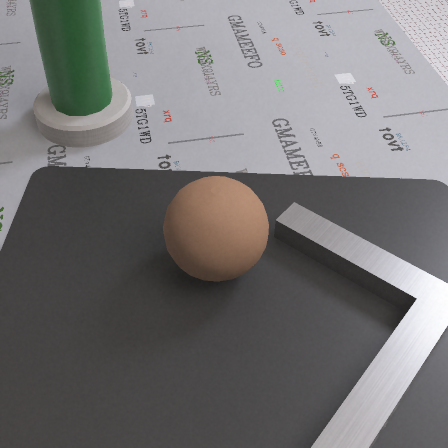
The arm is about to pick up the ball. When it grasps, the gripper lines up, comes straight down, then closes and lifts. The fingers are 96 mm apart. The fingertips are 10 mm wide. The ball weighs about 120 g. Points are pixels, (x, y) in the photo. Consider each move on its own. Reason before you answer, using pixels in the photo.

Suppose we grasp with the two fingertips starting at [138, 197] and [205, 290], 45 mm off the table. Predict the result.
Way in: clear.
The fingers overlap it by 10 mm from their tips.
They only catch its edge, so the first finger pushes it aside.
Answer: A finger catches its edge, and pushes it aside.

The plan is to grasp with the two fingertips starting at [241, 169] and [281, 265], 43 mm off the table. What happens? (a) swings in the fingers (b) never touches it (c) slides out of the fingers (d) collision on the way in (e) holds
Way in: clear.
The fingers overlap it by 18 mm from their tips.
They meet a corner or a slope.
That's too steep for friction to hold.
Answer: c

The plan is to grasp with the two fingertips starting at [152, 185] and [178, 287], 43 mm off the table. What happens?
Way in: clear.
The fingers overlap it by 12 mm from their tips.
They meet a corner or a slope.
That's too steep for friction to hold.
Answer: It slips out as the fingers close.

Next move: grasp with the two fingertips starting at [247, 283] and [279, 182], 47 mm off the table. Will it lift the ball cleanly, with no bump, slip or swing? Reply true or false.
Way in: clear.
The fingers overlap it by 11 mm from their tips.
They only catch its edge, so the first finger pushes it aside.
Answer: false

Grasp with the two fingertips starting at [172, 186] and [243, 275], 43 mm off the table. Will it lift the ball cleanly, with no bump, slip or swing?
Way in: clear.
The fingers overlap it by 30 mm from their tips.
Width at the pads: 70 mm
Once gripped, the pads press on it about 10° from head-on.
Weight: about 120 g
Center of mass: [216, 228], 9 mm horizontally from the middle of where it's gripped
The pads can hold that.
Answer: Yes
